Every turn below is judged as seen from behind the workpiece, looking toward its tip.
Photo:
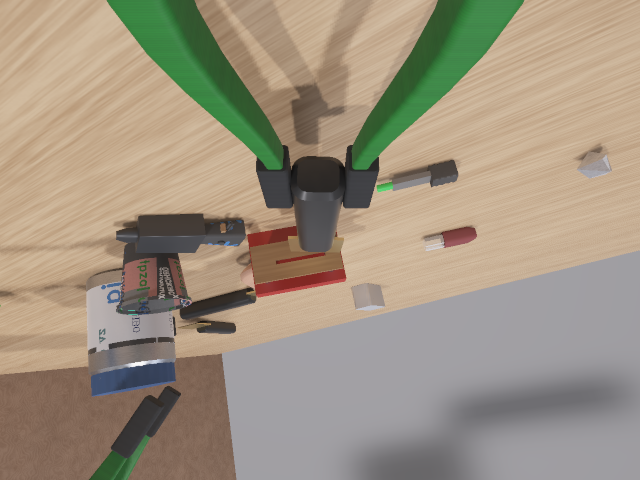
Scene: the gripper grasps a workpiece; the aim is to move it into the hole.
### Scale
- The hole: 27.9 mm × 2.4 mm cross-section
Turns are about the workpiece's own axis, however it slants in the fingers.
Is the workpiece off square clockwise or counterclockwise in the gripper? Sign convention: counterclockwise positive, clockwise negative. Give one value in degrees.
-1
